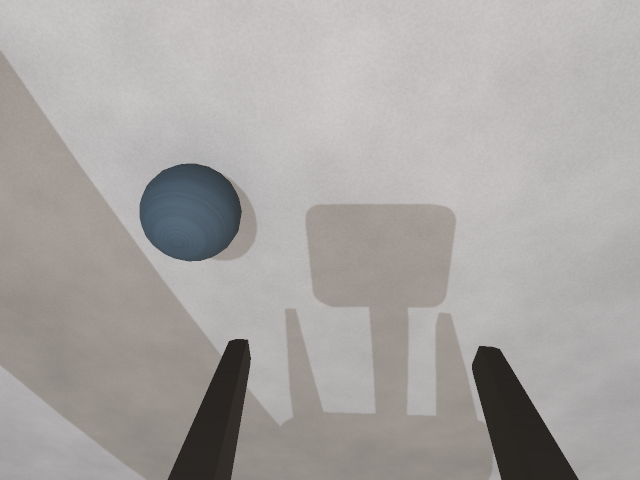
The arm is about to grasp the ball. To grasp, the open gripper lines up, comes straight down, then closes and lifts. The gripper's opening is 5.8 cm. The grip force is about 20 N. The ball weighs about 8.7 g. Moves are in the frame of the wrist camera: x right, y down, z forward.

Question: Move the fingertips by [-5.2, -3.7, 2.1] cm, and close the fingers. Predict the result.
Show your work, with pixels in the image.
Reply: Open fingertips: [93, 211] and [281, 216]
Their height above the table: 1.7 cm
Way in: clear.
The fingers overlap it by 1.3 cm from their tips.
Width at the pads: 2.9 cm
Once gripped, the pads press on it about 10° from head-on.
Weight: about 8.7 g
Center of mass: [192, 212], 0.1 cm horizontally from the middle of where it's gripped
The pads can hold that.
Answer: It's held firmly, and lifts cleanly.
